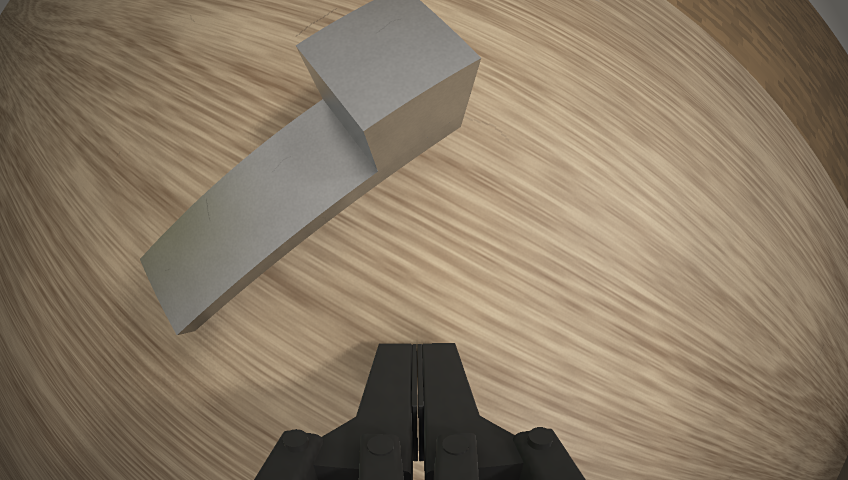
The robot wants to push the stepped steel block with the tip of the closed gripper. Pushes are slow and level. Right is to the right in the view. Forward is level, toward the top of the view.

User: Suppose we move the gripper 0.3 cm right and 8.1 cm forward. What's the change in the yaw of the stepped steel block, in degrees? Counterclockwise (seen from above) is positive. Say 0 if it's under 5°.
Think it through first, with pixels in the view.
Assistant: The push goes from (417, 371) to (427, 97).
In the view, it goes mostly up.
The center of mass is at (322, 147). Projected to the push's height, it's at (328, 156).
The push's line passes right of the center of mass.
Pushing up, right of the center of mass, turns it counterclockwise.
Answer: 25
